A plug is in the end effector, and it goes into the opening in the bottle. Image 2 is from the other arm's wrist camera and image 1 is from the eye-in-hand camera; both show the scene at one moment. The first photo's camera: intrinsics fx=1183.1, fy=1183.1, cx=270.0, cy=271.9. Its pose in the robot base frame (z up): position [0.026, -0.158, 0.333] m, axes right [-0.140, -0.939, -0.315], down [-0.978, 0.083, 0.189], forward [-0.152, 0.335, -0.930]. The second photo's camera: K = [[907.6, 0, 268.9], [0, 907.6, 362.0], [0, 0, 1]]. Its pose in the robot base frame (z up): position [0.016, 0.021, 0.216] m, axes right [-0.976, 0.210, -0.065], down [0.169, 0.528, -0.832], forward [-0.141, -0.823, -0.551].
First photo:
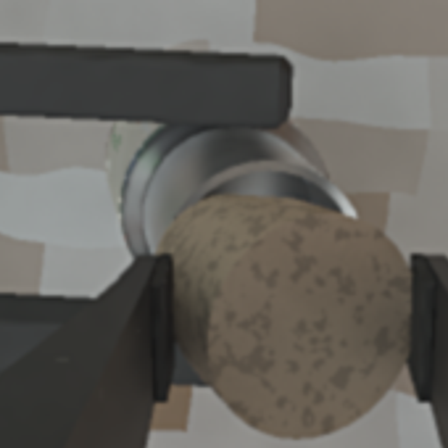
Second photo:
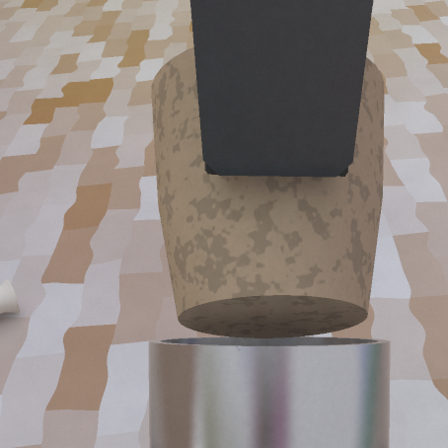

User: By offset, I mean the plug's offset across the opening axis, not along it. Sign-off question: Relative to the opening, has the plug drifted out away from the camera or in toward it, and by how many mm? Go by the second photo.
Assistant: In toward the camera, 7.4 mm
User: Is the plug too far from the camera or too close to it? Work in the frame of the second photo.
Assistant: Too close to the camera, by 7.4 mm.
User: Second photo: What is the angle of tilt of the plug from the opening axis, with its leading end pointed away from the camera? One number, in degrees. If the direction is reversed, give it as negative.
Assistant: -14
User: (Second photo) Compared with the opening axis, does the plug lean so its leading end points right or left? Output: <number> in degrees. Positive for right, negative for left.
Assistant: +1
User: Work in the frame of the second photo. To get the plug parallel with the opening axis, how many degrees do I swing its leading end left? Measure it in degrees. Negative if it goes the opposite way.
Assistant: +1
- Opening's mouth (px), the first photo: (265, 262)
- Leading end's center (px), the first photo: (225, 271)
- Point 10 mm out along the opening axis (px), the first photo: (277, 279)
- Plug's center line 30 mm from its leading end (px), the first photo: (306, 322)
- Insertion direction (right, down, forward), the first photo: [-0.19, -0.28, 0.94]
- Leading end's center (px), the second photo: (272, 318)
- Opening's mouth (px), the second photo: (269, 340)
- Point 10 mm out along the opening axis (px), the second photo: (269, 271)
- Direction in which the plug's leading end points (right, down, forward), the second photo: [0.02, 0.98, -0.18]
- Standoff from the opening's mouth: 3.3 mm
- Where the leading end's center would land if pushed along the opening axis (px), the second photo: (272, 342)
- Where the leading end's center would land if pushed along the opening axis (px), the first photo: (222, 265)
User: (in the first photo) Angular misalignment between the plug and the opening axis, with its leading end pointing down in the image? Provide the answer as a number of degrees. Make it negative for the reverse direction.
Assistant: +1
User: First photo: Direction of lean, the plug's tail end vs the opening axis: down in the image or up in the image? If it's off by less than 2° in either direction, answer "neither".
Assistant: neither
